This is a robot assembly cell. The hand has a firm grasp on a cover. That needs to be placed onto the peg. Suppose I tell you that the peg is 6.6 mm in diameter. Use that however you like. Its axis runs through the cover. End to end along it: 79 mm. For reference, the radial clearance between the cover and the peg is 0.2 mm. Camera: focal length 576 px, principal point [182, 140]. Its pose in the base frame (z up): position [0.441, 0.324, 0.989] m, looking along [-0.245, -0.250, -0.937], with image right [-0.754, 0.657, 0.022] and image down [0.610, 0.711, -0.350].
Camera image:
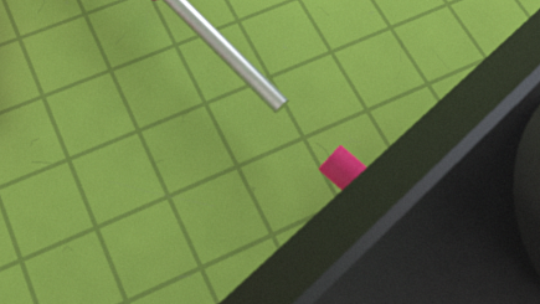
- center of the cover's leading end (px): [328, 156]
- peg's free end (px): [282, 106]
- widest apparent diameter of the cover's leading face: 34 px
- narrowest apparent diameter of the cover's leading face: 0 px
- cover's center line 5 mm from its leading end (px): [340, 166]
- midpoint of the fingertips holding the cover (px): [375, 201]
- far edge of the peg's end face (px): [283, 107]
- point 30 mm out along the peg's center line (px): [345, 170]
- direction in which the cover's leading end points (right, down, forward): [-0.72, -0.66, 0.21]
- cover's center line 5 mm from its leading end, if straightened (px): [339, 167]
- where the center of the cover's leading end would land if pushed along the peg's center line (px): [280, 109]
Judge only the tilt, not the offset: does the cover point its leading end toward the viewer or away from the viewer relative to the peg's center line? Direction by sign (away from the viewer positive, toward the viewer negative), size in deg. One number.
-3.2
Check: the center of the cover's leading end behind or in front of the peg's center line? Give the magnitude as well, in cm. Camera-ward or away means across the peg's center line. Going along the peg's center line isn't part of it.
Can't tell exactly from this view: probably between 0.00 cm and 1.00 cm behind. I'd look again from closer, or from another side.
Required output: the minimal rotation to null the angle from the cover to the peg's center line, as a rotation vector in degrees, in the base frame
[1, 0, -5]
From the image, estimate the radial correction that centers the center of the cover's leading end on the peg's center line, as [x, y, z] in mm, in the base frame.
[0.0, 0.0, 1.9]
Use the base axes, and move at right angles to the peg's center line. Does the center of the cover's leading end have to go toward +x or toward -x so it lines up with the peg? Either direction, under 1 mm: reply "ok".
ok
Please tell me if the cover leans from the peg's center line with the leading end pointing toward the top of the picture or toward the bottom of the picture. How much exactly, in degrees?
4.0° down
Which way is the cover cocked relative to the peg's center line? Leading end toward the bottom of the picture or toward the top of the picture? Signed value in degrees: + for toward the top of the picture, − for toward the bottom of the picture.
-4.0
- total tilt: 5.2°
